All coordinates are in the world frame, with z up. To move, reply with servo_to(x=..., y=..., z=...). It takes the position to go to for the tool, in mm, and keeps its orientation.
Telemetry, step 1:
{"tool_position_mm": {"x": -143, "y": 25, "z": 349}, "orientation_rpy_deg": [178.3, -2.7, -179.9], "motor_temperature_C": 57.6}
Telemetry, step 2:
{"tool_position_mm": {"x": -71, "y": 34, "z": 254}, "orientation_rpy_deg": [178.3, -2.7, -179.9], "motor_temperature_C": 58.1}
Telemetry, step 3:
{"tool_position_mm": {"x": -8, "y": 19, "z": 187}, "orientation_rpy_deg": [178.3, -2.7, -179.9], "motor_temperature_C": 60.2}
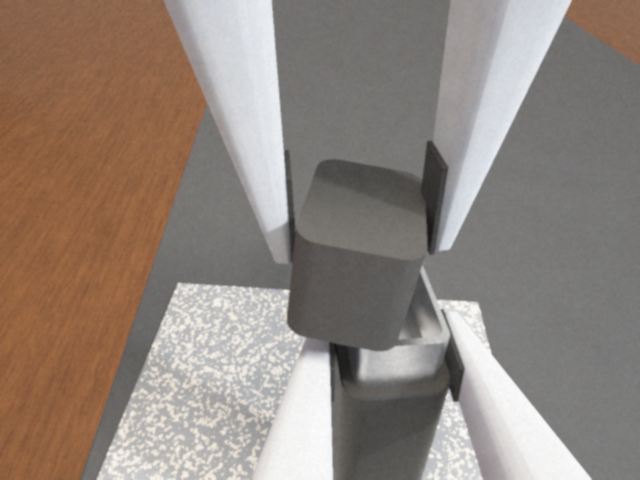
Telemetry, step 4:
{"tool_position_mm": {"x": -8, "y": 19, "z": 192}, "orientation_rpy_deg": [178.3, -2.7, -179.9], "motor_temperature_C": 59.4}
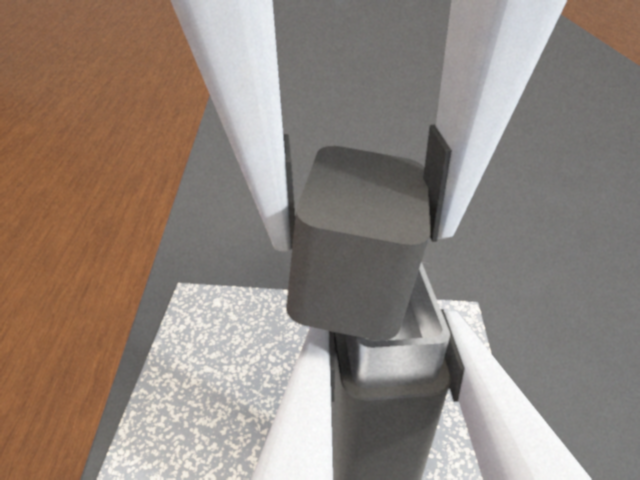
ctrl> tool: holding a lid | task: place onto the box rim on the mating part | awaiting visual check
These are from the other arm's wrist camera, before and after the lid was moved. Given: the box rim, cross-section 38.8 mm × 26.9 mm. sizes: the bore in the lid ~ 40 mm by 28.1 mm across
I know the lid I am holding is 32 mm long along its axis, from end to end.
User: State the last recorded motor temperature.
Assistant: 59.4 C
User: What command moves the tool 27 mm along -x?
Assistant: servo_to(x=-35, y=19, z=192)
